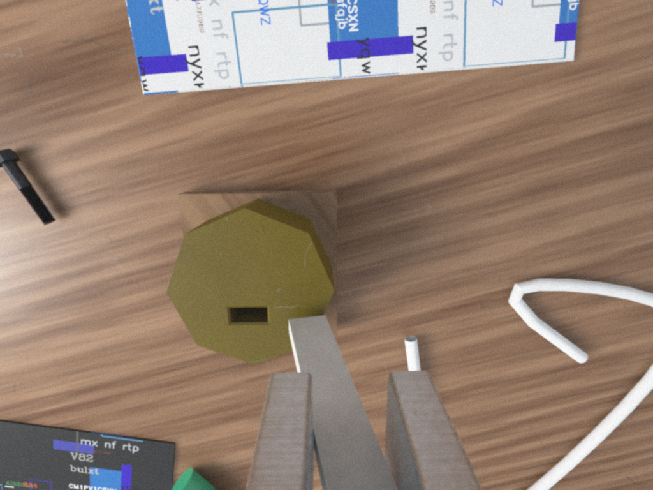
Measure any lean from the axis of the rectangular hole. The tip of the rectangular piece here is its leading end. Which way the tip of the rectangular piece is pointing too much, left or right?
It points too much to the left.
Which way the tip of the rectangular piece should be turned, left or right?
It should be turned to the right.
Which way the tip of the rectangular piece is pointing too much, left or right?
It points too much to the left.
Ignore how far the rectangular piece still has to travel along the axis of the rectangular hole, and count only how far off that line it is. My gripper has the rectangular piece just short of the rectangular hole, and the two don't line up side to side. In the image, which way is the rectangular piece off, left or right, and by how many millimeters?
Right, 17.2 mm
